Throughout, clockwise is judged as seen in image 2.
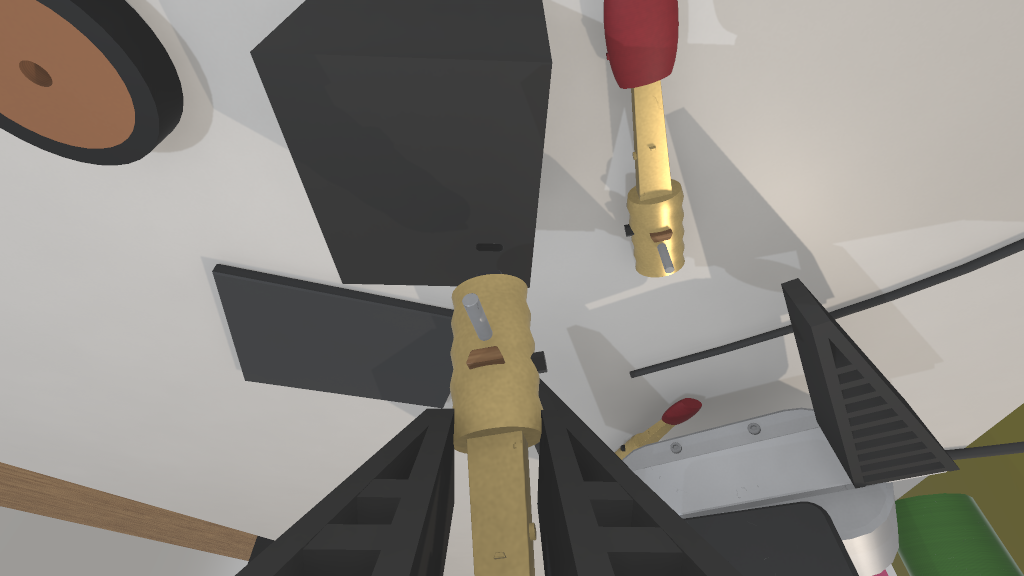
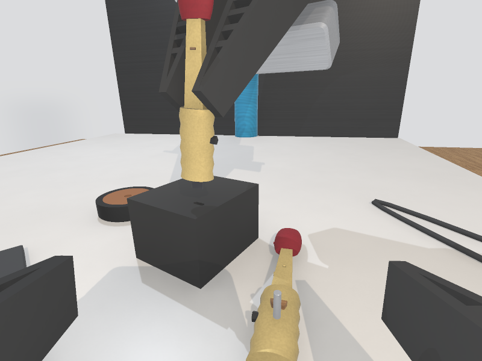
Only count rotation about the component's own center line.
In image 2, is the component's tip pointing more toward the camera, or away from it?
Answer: Away

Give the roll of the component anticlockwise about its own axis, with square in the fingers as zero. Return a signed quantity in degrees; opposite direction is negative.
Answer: +13
